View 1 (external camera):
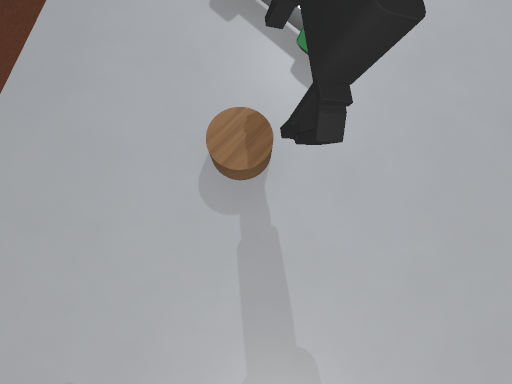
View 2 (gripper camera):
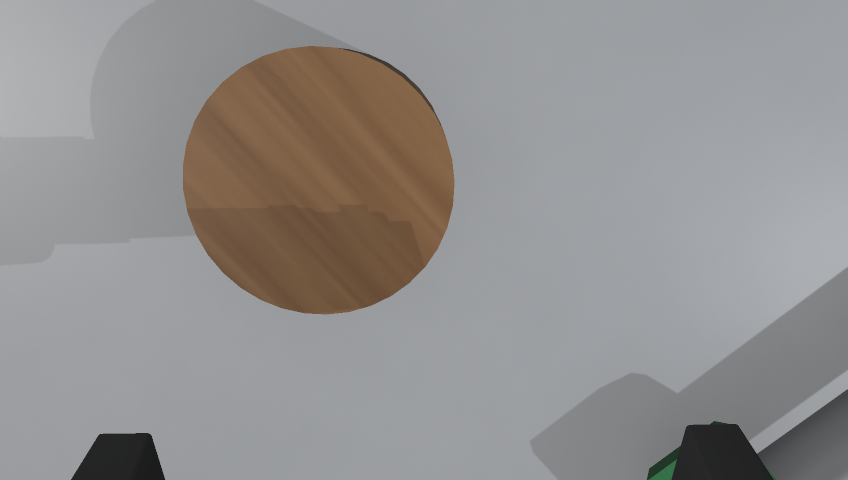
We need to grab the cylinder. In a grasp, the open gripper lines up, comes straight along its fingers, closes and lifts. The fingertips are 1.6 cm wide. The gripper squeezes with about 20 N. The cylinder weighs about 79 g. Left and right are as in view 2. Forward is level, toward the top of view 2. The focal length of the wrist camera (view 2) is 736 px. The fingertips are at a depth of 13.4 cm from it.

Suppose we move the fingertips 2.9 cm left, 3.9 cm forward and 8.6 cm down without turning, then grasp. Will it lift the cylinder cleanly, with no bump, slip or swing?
Yes.

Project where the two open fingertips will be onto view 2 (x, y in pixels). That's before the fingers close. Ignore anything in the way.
(145, 177) and (479, 173)

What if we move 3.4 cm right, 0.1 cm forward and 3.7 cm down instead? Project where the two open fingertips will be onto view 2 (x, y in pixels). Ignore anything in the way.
(361, 371) and (768, 365)
